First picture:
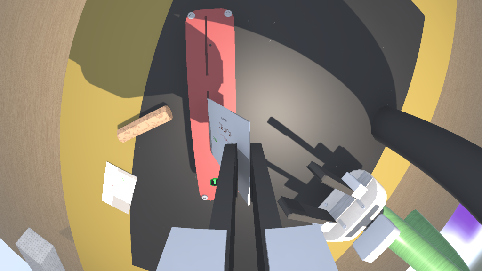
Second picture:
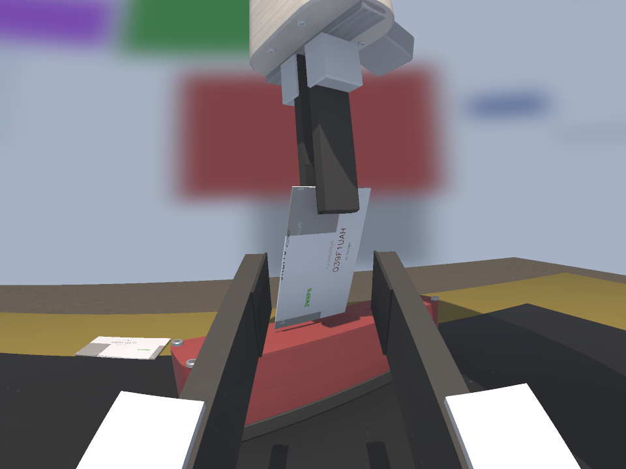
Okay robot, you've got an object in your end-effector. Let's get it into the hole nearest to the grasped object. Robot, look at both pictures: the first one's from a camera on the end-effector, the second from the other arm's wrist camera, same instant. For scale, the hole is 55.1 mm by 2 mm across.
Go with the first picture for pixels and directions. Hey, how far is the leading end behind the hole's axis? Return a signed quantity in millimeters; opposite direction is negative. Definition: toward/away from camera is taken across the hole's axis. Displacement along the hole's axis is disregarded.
5.4
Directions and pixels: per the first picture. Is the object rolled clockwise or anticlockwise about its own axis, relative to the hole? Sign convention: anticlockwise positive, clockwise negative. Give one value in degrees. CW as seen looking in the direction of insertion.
0
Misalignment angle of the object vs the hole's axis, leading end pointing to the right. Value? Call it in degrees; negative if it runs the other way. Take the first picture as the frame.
-18
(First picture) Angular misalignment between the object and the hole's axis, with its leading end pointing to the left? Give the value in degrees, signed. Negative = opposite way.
18
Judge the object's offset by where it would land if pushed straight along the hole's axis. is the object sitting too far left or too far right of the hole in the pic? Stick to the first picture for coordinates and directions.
too far right
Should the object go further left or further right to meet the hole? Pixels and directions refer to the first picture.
left
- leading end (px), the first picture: (209, 126)
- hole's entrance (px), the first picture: (209, 120)
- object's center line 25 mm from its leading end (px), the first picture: (217, 134)
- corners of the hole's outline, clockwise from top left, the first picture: (206, 91), (208, 91), (212, 146), (210, 146)
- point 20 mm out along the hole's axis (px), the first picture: (207, 126)
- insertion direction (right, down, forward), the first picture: [-0.08, -0.34, 0.94]
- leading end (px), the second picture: (311, 320)
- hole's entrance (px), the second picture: (319, 322)
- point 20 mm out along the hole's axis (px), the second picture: (318, 292)
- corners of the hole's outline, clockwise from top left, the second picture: (281, 330), (350, 313), (351, 314), (283, 331)
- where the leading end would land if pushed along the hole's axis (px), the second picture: (311, 324)
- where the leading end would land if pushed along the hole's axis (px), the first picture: (209, 125)
